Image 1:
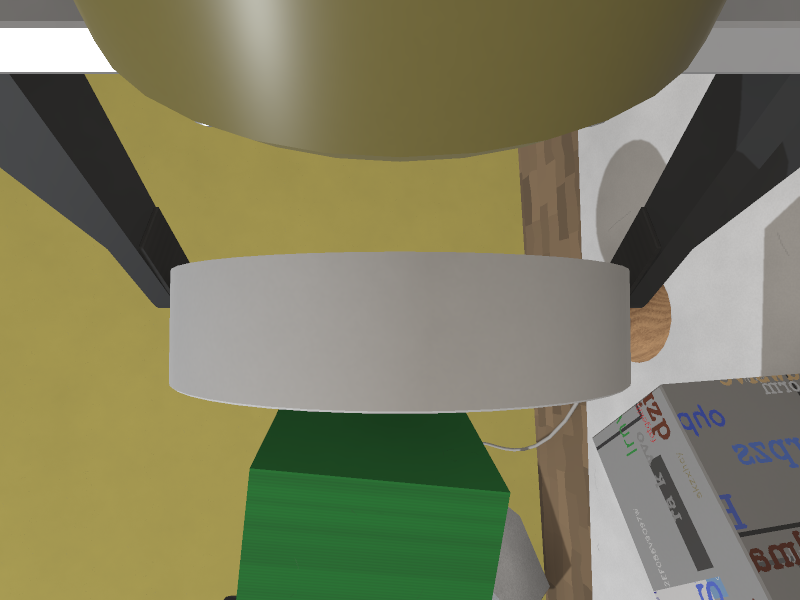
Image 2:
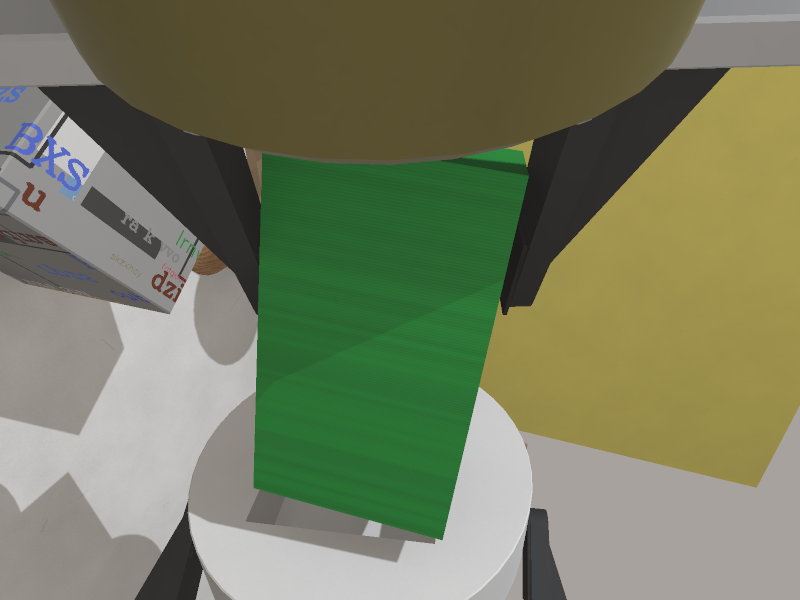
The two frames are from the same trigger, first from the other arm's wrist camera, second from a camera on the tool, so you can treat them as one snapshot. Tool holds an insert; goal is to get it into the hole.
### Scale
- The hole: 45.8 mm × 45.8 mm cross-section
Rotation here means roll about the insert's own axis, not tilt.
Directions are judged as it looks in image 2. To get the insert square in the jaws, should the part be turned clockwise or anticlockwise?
anticlockwise
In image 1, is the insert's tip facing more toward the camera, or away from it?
toward
